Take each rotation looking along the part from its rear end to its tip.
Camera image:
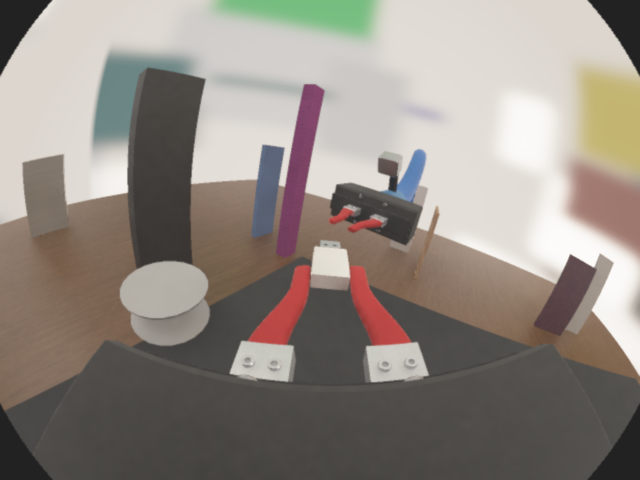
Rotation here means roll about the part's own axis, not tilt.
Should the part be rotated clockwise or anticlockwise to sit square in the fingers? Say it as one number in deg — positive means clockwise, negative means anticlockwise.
-6

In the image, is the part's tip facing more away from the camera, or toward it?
away
